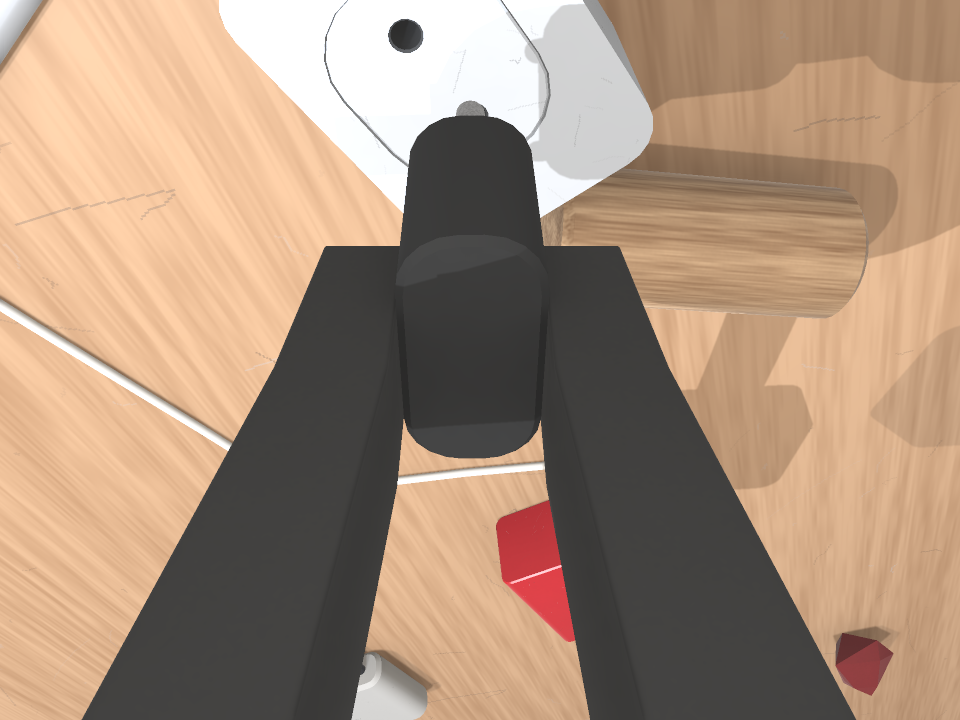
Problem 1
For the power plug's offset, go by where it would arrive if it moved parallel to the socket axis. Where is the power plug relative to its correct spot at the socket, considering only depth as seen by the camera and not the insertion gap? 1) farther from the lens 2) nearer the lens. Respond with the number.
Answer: 1
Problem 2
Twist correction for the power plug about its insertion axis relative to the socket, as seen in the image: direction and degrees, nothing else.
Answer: counterclockwise 36°
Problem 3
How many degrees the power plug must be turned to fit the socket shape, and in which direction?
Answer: 36° counterclockwise
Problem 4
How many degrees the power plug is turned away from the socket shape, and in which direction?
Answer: 36° clockwise
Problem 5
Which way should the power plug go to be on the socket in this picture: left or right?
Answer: left
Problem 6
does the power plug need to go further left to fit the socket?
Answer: yes
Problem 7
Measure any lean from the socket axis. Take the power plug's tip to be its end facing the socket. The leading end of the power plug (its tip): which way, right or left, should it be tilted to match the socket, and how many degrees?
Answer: Left, 4°
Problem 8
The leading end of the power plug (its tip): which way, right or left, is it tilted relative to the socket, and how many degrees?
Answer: Right, 4°
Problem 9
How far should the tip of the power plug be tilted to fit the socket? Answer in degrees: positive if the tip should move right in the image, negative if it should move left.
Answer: -4°
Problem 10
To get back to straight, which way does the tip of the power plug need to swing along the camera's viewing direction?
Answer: Toward the camera
